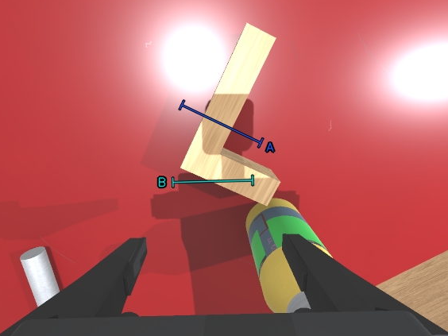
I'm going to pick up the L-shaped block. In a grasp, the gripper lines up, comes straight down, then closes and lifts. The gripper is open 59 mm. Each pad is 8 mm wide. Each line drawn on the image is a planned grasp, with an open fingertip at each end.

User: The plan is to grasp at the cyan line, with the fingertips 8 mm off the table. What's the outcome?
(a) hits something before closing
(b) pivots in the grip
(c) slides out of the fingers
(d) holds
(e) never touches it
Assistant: a
